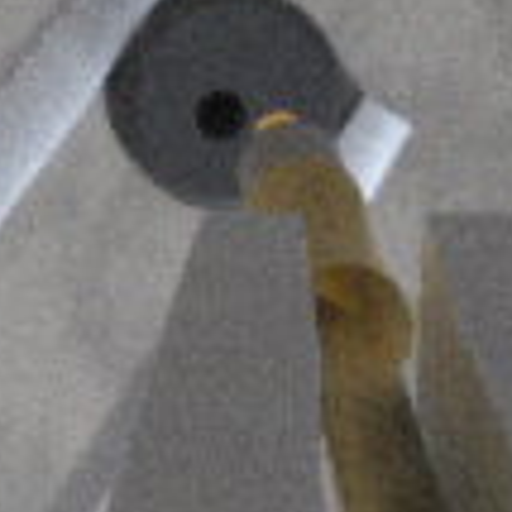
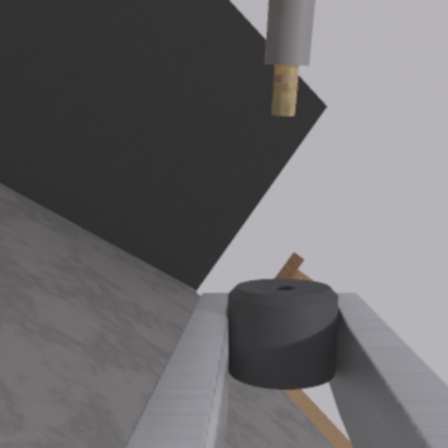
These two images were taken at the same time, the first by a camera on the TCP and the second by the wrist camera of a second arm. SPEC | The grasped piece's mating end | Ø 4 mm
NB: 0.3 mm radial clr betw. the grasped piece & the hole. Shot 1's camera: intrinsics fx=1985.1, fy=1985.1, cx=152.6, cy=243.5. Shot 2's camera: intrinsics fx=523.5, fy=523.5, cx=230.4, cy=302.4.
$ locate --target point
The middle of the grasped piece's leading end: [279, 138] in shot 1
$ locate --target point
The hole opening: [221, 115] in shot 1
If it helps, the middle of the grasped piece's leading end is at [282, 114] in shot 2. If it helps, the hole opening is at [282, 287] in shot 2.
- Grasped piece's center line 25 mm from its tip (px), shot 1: [316, 255]
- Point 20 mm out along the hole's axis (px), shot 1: [258, 135]
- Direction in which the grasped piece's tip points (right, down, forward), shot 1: [-0.03, -0.34, 0.94]
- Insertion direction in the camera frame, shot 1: [-0.11, -0.14, 0.98]
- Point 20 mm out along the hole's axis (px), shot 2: [284, 175]
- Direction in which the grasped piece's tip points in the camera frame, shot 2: [-0.04, 0.91, 0.42]
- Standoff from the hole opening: 30.0 mm
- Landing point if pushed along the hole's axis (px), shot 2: [279, 287]
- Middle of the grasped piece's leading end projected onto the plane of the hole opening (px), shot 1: [220, 109]
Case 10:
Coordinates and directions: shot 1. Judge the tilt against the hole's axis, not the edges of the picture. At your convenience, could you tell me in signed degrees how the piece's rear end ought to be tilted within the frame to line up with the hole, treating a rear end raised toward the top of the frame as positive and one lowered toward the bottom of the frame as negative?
+12°
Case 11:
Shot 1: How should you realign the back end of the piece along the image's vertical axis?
Tilt it up
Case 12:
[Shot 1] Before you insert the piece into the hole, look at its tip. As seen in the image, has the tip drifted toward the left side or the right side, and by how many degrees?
The right side, 5 degrees
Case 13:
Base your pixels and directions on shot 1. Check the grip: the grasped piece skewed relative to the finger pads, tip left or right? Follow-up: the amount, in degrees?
3° left
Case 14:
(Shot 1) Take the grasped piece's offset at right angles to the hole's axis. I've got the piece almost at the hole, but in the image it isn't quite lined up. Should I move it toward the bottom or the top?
bottom
